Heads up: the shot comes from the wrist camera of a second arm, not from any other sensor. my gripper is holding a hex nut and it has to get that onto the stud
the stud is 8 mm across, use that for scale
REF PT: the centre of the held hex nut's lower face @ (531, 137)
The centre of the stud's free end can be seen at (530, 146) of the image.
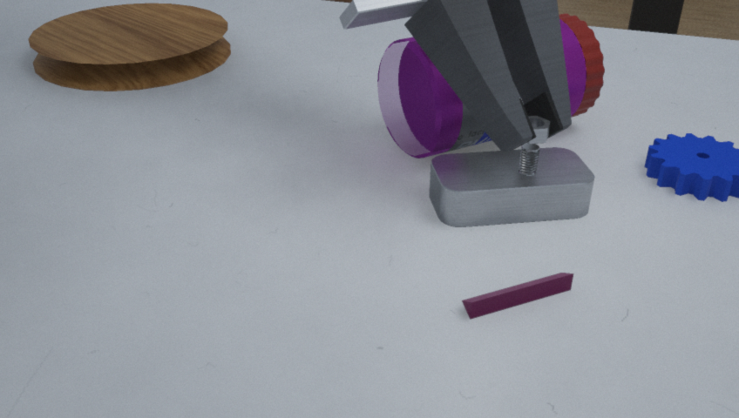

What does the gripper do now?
It's lined up and straight, so push it straight on.
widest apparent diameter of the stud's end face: 18 px
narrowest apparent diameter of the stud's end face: 8 px
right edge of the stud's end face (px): (539, 147)
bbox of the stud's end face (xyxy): [521, 142, 539, 150]
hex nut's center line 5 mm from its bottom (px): (533, 126)
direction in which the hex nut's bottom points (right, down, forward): [-0.01, 0.85, 0.52]
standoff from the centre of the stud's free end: 4 mm
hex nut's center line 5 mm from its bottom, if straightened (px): (533, 126)
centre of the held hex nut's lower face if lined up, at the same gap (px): (531, 137)
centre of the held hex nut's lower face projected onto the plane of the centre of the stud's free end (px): (530, 146)
